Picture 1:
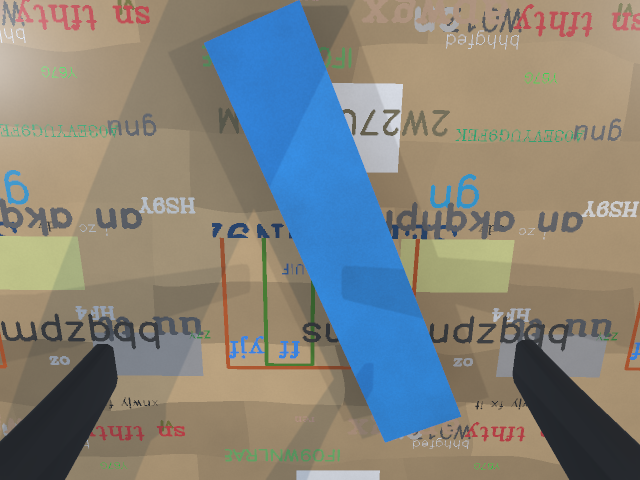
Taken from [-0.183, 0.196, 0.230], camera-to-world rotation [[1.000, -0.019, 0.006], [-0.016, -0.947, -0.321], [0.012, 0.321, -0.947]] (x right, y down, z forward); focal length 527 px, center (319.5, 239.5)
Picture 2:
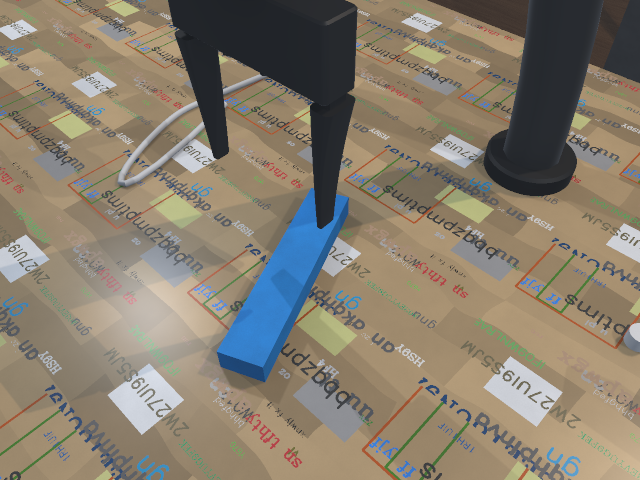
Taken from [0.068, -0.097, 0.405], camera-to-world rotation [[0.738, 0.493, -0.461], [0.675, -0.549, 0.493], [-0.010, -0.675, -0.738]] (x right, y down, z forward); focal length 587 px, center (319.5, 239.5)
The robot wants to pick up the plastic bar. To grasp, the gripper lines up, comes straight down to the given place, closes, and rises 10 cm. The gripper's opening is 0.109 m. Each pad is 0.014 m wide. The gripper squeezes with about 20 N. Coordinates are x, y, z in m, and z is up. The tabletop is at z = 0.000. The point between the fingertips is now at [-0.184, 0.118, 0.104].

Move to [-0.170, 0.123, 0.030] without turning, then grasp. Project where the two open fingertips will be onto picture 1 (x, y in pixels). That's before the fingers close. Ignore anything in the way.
[214, 253] and [483, 250]

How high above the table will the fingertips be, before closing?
0.030 m

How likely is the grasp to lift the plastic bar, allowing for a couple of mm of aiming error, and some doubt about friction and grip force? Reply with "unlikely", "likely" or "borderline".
unlikely
